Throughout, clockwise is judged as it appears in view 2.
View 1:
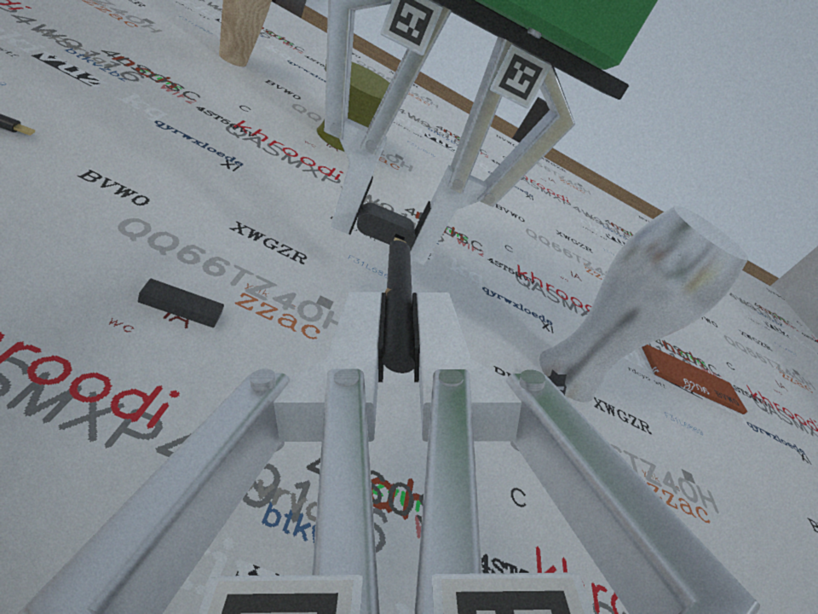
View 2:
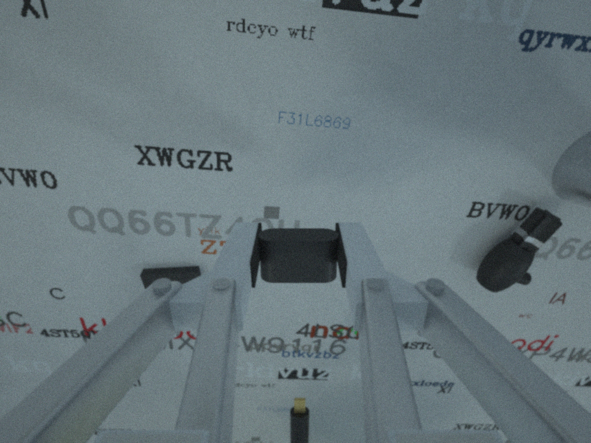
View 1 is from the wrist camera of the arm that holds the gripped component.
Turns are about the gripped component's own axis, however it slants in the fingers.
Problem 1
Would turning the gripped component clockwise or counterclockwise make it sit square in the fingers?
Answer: Clockwise
